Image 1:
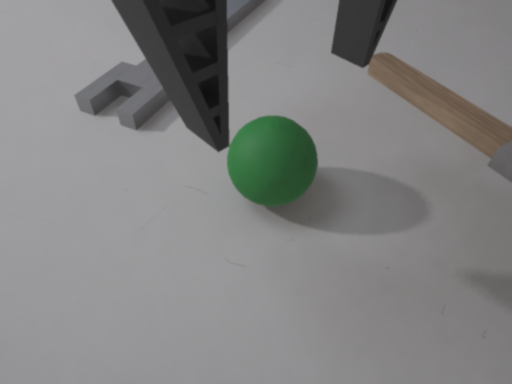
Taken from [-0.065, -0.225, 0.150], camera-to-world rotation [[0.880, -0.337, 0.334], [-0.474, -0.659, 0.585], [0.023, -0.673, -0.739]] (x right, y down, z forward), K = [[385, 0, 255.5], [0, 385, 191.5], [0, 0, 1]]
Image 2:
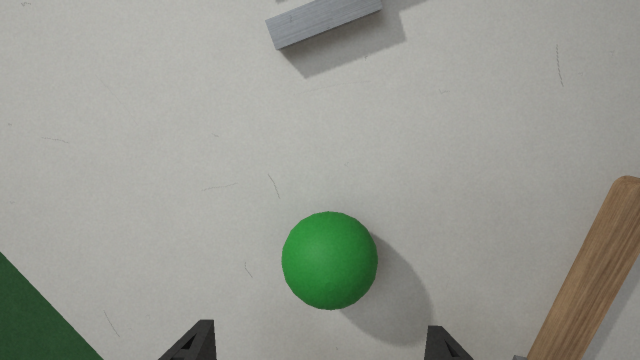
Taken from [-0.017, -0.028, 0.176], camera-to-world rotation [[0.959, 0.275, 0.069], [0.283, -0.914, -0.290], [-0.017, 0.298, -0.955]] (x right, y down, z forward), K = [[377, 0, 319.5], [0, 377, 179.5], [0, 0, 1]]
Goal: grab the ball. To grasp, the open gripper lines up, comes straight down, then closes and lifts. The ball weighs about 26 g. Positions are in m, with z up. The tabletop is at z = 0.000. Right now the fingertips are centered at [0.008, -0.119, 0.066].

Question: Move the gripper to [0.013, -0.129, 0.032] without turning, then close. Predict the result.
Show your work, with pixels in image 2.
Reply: Open fingertips: [242, 307] and [408, 312]
Their height above the table: 0.032 m
Way in: clear.
The fingers overlap it by 0.008 m from their tips.
They meet a corner or a slope.
That's too steep for friction to hold.
Answer: It slips out as the fingers close.

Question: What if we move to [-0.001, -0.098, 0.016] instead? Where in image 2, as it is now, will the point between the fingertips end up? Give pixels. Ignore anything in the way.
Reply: [315, 224]

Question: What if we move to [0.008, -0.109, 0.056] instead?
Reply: [327, 304]

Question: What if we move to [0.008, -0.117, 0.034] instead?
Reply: [322, 287]

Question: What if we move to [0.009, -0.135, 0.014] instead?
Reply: [315, 295]

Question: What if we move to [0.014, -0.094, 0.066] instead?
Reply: [358, 287]
